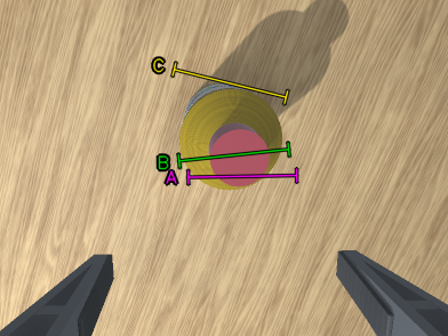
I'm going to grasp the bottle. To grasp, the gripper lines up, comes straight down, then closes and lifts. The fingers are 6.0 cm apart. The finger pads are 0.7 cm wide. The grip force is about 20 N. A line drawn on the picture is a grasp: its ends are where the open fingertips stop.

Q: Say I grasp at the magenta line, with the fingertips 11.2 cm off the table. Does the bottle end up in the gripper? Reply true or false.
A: false
